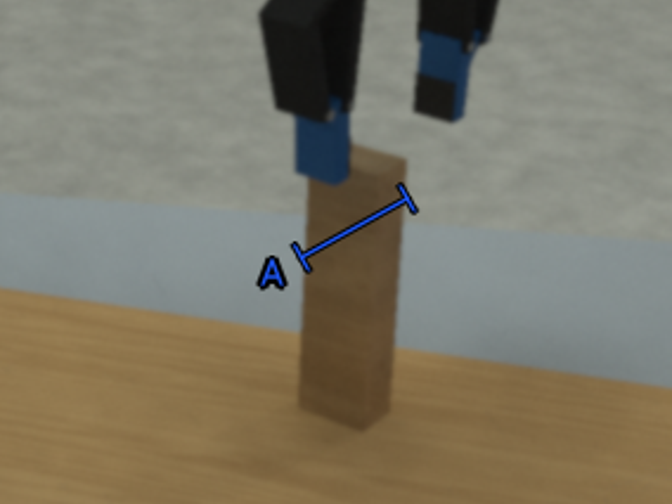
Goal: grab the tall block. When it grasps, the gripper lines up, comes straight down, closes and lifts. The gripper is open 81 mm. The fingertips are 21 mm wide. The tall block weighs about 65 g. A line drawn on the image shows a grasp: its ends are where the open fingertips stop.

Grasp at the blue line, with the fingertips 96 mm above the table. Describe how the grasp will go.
It's held firmly, and lifts cleanly.
